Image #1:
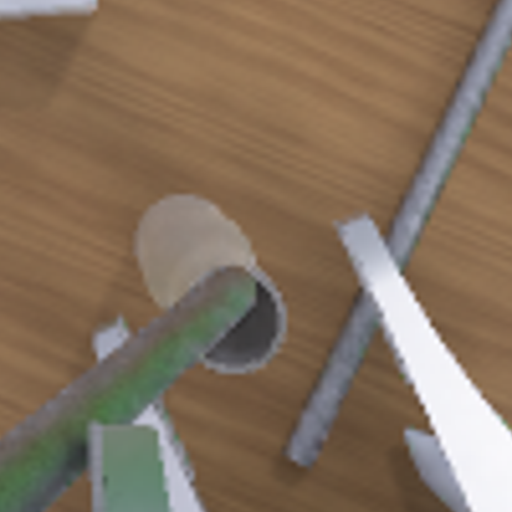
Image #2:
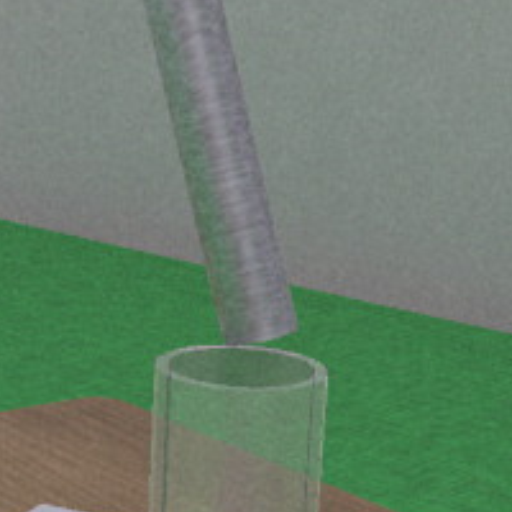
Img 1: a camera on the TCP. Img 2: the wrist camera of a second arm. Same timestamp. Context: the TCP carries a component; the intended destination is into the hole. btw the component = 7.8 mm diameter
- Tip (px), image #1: (233, 289)
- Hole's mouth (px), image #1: (233, 319)
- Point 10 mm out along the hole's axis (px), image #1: (240, 329)
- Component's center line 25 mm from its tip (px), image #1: (198, 319)
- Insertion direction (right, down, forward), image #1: [-0.01, 0.12, 0.99]
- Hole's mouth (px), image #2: (241, 366)
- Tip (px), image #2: (261, 336)
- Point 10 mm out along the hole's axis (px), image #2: (247, 268)
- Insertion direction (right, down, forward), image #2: [-0.07, 0.98, 0.16]
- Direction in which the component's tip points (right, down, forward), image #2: [0.23, 0.97, 0.08]
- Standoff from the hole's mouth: 2.1 mm
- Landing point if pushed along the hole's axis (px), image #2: (260, 356)
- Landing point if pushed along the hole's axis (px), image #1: (231, 287)

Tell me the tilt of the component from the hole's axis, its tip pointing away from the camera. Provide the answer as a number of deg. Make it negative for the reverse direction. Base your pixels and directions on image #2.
-5

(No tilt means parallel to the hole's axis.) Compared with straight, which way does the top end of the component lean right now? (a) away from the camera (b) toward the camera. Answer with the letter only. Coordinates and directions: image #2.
a

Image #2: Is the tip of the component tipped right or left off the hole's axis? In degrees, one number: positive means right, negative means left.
17

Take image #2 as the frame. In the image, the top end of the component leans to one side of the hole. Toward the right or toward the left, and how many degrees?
Toward the left, 17°

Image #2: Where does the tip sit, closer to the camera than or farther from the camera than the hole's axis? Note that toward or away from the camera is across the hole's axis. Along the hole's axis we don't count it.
Farther

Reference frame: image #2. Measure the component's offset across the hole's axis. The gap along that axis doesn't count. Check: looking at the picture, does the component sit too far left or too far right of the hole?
Too far right

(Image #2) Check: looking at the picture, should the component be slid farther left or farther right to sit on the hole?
Farther left
